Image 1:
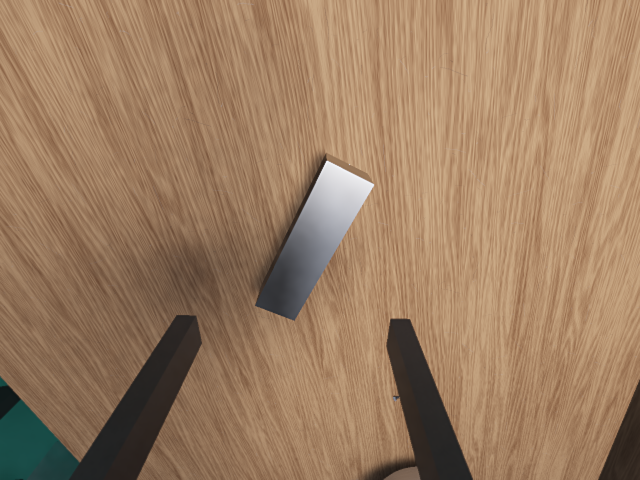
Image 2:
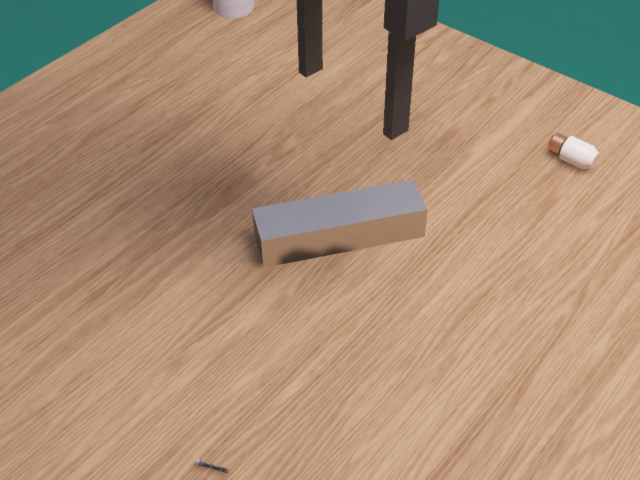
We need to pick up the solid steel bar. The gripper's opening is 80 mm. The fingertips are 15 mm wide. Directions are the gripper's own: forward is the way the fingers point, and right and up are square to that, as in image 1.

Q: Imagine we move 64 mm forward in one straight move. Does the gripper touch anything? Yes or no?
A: No

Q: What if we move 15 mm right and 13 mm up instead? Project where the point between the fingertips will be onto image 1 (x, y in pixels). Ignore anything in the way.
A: (329, 306)

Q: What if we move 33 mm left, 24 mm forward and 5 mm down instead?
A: (233, 303)
